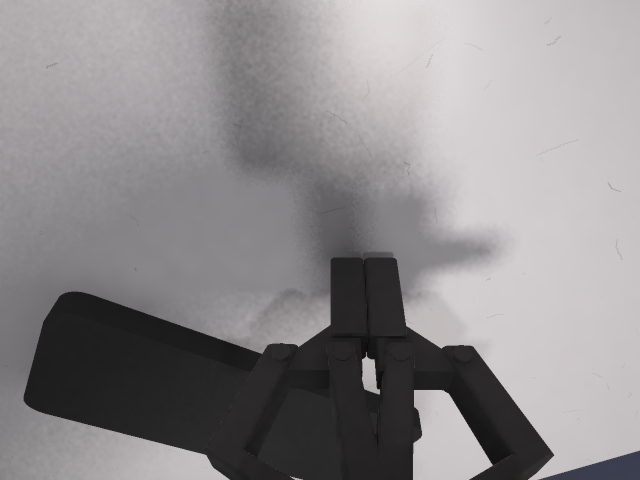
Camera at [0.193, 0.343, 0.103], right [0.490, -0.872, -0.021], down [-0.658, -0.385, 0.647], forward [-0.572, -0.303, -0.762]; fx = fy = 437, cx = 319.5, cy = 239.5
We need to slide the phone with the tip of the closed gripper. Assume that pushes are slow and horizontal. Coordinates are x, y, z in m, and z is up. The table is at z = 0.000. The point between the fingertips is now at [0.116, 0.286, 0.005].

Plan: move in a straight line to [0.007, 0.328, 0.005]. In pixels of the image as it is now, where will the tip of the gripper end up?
[140, 393]

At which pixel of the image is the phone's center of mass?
[231, 409]

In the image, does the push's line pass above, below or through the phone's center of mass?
Above it

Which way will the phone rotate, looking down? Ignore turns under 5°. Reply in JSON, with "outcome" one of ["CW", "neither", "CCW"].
{"outcome": "CCW"}
